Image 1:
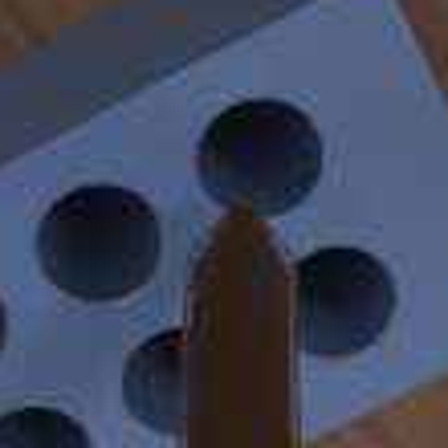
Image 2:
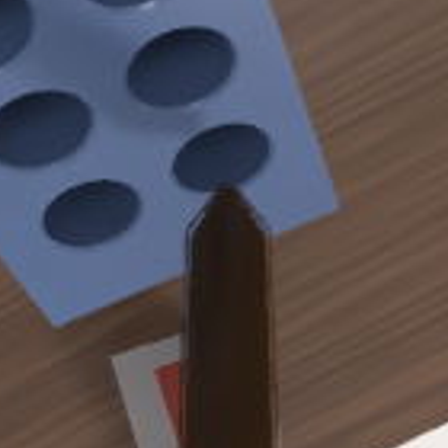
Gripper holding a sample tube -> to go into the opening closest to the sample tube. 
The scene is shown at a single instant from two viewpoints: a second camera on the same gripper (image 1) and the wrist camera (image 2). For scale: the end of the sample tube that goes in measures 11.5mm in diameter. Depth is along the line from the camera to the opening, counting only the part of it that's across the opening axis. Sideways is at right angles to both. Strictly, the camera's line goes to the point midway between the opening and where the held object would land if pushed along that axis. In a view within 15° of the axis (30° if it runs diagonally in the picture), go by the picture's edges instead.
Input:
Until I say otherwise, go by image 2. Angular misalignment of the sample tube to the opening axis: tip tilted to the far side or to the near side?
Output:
far side
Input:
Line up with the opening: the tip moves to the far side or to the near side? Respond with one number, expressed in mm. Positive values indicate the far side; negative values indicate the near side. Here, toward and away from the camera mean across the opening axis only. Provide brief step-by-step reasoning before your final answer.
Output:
Image 2: tip at (228, 190), opening at (222, 161)
Image 1: tip at (241, 209), opening at (260, 161)
Let g be the gap along the axis, d the offset away from image 2's camera, and s the offset to the right in image 2
s ≈ -0.8 mm
In image 2 it looks 4.0 mm out along the axis: 0.77 g + 0.64 d = 4.0
In image 1 it looks -4.2 mm across the axis (right is positive): 1.0 d = -4.2
Solving: g = 8.7 mm, d = -4.2 mm
Final answer: 4.2
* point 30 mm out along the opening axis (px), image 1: (308, 259)
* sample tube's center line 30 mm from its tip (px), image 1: (240, 407)
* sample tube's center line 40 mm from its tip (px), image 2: (228, 407)
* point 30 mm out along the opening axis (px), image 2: (288, 325)
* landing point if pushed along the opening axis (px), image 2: (210, 146)
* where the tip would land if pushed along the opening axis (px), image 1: (230, 183)
